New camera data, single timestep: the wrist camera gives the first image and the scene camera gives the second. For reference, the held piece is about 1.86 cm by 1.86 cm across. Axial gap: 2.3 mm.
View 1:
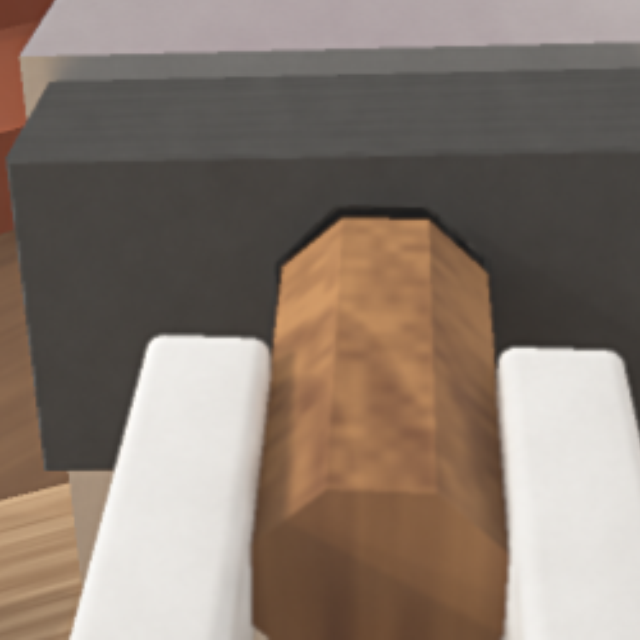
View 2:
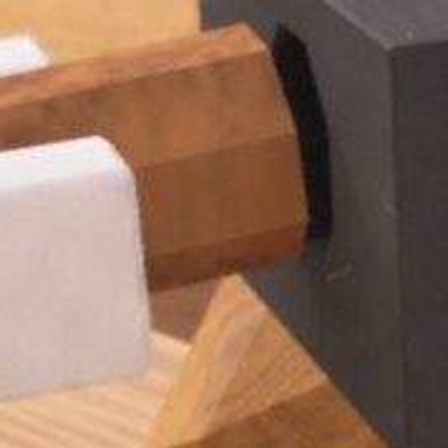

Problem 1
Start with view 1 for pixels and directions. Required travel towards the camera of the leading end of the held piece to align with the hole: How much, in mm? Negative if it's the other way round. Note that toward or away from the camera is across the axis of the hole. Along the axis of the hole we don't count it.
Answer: -0.9

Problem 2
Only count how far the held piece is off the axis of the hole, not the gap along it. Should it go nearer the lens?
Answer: No

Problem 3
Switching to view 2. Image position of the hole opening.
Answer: (298,148)

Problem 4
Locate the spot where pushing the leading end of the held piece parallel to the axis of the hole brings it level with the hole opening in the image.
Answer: (297,138)

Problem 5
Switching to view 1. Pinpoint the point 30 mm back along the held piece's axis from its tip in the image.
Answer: (379,539)

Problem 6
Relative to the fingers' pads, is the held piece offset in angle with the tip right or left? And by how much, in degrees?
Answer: 0°

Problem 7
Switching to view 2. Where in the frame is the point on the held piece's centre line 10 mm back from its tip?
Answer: (156,168)

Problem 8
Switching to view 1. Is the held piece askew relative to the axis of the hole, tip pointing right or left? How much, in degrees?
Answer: 0°

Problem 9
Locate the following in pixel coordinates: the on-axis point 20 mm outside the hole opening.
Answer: (380,424)

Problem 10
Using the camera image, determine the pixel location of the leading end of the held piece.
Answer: (383,305)

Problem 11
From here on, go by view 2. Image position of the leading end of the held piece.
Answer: (271,142)

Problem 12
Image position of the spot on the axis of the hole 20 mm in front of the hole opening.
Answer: (65,179)

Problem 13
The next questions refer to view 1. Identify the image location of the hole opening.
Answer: (383,301)

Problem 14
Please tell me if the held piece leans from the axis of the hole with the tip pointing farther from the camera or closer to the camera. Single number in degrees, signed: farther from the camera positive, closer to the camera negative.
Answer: -5

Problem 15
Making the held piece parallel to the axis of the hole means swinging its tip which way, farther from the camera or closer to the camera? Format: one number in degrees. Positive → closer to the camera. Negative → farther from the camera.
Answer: -5

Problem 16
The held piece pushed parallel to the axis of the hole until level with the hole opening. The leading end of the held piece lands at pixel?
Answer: (384,292)
